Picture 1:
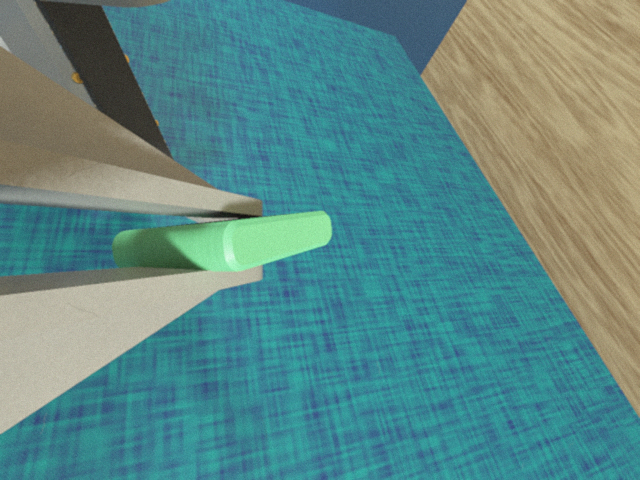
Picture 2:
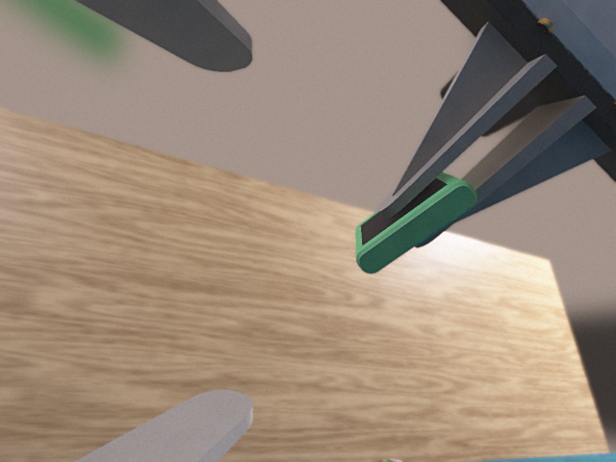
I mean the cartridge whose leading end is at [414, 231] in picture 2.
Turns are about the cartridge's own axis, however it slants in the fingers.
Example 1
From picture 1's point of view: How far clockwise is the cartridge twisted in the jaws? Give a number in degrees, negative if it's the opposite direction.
-7

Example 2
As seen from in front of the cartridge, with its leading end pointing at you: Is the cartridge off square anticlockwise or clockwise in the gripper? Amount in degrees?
7° clockwise

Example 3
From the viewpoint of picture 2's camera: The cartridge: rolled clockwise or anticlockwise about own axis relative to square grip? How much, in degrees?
7° clockwise

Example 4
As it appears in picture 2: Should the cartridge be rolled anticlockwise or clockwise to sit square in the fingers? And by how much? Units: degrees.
7° anticlockwise

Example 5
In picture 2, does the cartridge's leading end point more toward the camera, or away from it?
toward
